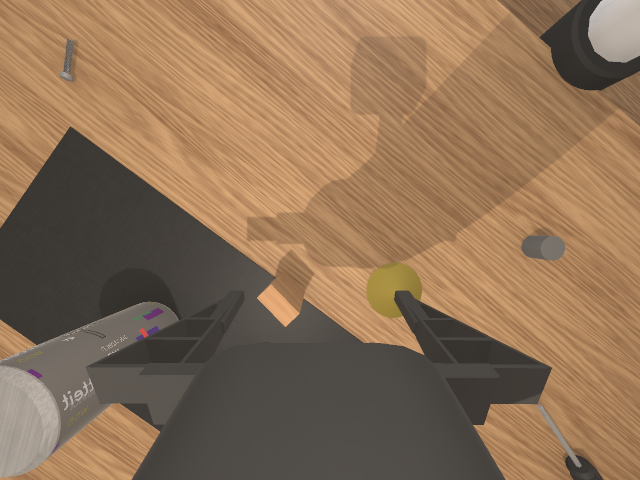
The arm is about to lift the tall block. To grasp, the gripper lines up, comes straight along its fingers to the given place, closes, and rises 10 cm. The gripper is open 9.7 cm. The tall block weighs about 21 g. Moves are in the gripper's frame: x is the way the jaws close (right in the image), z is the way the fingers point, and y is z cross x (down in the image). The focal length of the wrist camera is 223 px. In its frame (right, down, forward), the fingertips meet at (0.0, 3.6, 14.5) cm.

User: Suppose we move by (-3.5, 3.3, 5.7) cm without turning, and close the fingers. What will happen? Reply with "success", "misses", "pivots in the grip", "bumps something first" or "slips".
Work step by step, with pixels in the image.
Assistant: Open fingertips: (230, 293) and (334, 293)
Their height above the table: 3.5 cm
Way in: clear.
The fingers overlap it by 3.2 cm from their tips.
Width at the pads: 3.0 cm
Once gripped, the pads press on it head-on.
Weight: about 21 g
Center of mass: (284, 294)
The pads can hold that.
Answer: success

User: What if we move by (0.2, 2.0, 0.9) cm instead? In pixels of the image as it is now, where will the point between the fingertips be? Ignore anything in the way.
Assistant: (321, 314)

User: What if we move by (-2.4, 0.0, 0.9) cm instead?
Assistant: (284, 288)

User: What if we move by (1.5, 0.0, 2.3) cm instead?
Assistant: (339, 278)

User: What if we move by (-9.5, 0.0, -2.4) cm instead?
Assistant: (145, 319)

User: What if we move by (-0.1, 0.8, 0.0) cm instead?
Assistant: (317, 306)

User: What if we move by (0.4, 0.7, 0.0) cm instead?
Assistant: (324, 305)

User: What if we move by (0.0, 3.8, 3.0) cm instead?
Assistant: (319, 316)

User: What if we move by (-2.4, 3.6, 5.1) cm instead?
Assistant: (292, 299)
